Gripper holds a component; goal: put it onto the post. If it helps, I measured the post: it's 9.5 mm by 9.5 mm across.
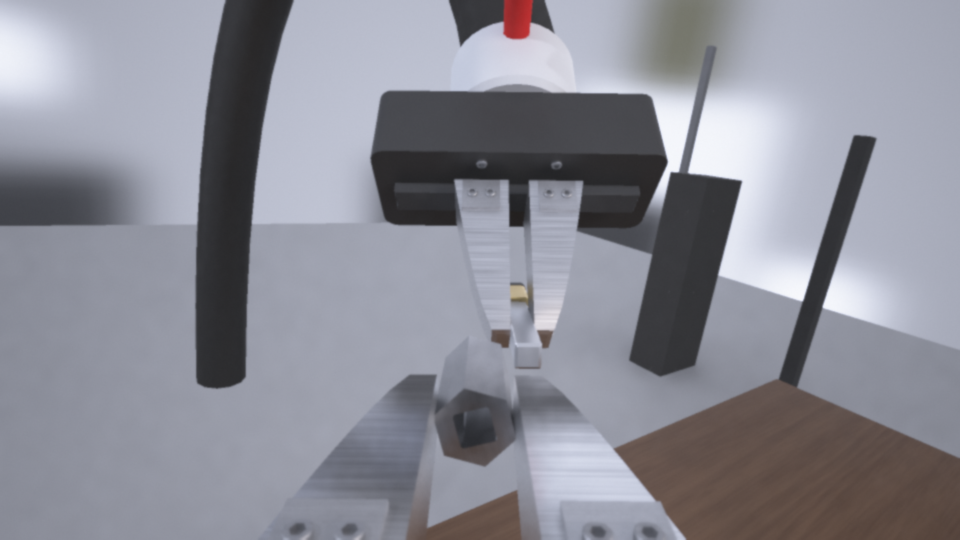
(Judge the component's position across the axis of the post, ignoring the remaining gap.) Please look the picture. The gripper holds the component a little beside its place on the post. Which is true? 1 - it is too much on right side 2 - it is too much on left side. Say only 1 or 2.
2

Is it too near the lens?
No

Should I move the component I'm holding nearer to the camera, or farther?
I should move it nearer.

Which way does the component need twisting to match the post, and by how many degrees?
Clockwise, 14.7°

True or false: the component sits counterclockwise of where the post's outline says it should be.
True.
